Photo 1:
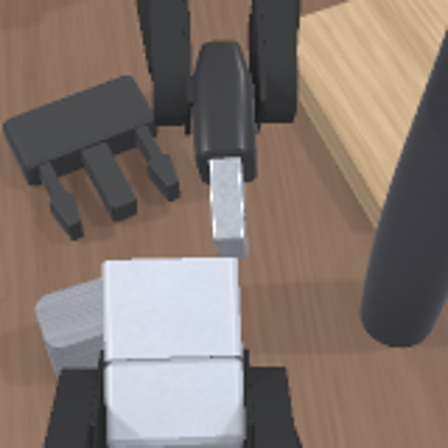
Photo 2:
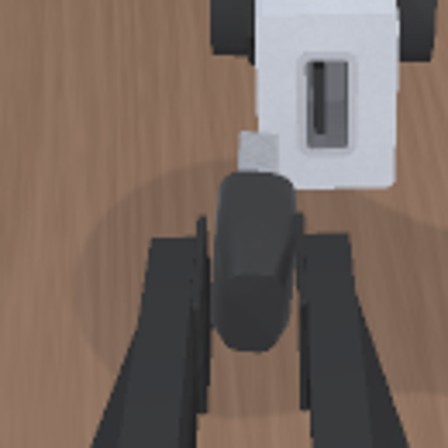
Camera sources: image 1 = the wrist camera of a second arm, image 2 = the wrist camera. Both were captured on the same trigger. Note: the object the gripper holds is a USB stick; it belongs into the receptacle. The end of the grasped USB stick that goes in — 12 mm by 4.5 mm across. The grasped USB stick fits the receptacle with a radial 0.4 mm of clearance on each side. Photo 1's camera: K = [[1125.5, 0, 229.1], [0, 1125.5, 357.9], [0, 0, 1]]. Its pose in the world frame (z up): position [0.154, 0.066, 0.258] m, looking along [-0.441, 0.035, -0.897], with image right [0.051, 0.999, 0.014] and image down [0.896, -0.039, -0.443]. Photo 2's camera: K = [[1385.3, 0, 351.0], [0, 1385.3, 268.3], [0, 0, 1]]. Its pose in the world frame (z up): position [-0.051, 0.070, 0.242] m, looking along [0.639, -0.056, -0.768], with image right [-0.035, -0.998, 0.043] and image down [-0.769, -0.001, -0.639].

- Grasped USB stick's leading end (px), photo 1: [231, 249]
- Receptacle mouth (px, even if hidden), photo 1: [170, 286]
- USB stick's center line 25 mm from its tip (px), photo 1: [223, 86]
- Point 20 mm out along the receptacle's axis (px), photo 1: [165, 151]
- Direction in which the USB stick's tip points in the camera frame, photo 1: [0.05, 0.99, -0.15]
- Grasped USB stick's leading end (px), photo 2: [254, 175]
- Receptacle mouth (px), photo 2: [327, 105]
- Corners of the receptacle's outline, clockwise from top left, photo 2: [305, 60], [348, 59], [347, 148], [306, 149]
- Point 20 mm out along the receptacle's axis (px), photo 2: [332, 194]
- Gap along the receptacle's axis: 0.0069 m
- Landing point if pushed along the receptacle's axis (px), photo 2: [255, 145]
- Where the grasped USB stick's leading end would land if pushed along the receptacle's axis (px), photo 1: [233, 295]
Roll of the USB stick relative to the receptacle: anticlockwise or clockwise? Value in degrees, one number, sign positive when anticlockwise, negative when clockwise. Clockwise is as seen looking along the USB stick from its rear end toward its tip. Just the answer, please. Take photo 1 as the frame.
-7
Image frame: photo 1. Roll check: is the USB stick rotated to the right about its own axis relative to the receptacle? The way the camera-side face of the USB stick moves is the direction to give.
No
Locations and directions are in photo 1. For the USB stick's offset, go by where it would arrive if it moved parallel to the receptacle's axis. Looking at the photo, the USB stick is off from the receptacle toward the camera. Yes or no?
No
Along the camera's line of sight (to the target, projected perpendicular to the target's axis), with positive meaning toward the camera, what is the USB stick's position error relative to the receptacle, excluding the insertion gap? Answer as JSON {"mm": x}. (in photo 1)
{"mm": -6.0}
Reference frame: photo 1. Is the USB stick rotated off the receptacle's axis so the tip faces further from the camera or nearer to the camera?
Further
